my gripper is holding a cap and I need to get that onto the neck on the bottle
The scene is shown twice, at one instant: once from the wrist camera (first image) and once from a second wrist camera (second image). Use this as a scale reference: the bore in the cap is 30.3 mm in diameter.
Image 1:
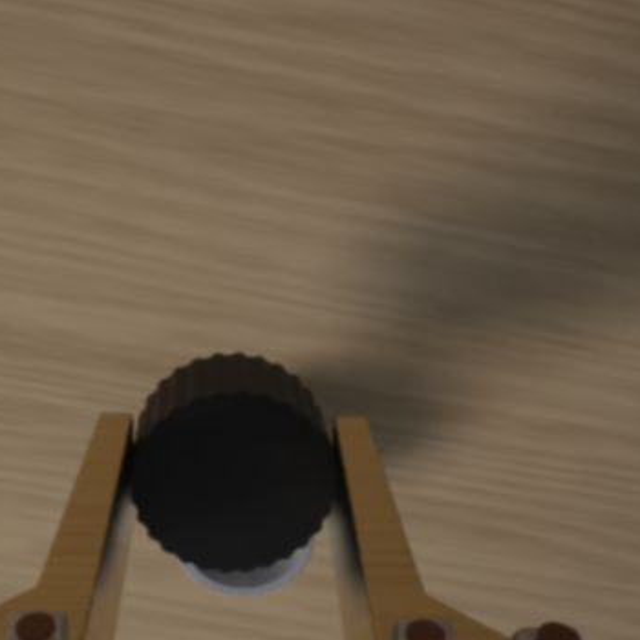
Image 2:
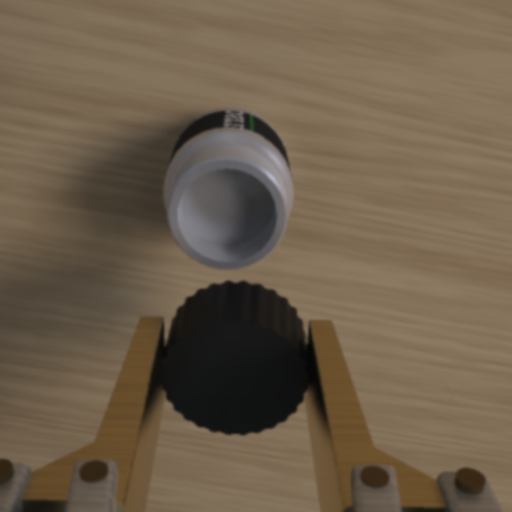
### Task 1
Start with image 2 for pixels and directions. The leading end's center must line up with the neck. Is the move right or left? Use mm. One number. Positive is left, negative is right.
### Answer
3.3
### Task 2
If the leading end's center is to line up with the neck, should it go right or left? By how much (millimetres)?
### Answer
3.3 mm left
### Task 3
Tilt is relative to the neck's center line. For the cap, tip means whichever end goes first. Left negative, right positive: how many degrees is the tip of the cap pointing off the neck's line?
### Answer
2.4°
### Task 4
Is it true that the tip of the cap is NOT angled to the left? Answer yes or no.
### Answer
yes
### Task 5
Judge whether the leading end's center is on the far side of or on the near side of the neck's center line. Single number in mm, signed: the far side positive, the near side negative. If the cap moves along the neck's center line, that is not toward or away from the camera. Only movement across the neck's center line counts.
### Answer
29.0
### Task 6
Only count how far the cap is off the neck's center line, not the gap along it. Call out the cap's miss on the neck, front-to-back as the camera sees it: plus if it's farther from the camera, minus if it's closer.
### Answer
+29.0 mm
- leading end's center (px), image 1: (230,440)
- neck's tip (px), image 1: (243,542)
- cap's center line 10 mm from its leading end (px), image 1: (232,466)
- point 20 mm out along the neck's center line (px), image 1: (243,605)
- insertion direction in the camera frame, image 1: [0.01, -0.47, 0.88]
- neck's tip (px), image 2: (227,217)
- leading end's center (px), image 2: (237,338)
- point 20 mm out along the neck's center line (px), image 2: (225,253)
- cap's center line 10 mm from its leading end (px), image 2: (235,363)
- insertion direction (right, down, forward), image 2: [0.01, -0.52, 0.85]
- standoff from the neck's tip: 9.0 mm
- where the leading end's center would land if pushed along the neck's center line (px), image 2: (237,320)
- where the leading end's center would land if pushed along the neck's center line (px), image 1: (230,417)
